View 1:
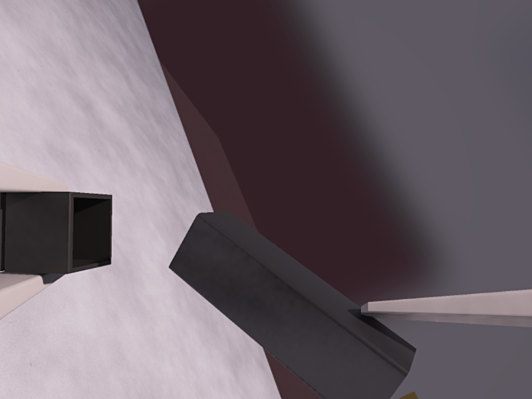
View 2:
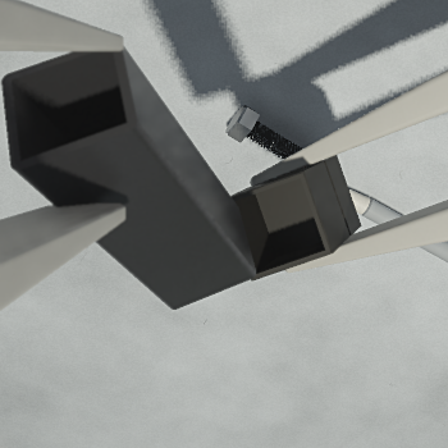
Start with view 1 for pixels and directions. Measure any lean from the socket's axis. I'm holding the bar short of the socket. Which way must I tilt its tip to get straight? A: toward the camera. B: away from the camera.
A
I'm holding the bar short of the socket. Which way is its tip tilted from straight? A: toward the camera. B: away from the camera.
B
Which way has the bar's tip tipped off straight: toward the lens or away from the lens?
Away from the lens, by 11°.
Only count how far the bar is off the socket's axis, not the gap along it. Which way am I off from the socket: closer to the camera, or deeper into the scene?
Deeper into the scene.
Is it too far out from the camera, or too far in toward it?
Too far out from the camera, 6.3 mm.
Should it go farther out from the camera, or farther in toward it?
Farther in toward the camera, 6.3 mm.
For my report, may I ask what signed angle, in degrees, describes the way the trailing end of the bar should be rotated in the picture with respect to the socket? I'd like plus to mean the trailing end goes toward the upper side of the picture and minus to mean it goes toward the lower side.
+33°
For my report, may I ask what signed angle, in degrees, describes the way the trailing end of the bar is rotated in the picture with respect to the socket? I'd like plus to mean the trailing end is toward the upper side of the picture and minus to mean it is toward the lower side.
-33°
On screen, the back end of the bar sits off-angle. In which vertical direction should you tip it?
Up
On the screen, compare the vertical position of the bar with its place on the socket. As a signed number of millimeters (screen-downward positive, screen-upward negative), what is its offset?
+1.8 mm
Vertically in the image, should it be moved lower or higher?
Higher
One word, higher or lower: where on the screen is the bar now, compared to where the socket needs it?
lower
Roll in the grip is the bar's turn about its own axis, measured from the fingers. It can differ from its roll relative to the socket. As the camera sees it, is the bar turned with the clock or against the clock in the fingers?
against
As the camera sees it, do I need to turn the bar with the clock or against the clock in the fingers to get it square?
with
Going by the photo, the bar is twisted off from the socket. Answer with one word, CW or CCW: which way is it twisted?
CCW
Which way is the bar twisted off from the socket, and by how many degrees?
Counterclockwise, 5°
